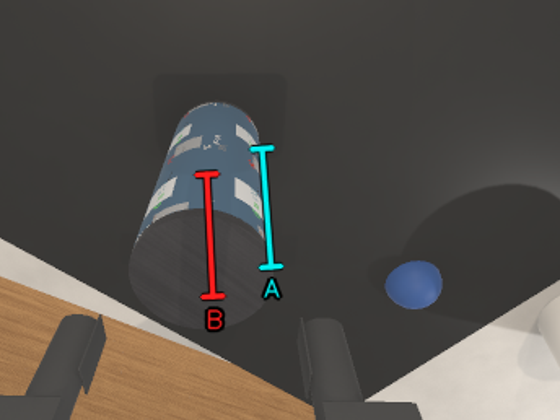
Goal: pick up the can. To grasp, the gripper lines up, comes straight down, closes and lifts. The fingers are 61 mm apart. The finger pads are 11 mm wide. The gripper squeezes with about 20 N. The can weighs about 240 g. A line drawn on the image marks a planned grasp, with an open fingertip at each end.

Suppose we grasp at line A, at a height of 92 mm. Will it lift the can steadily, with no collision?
No.
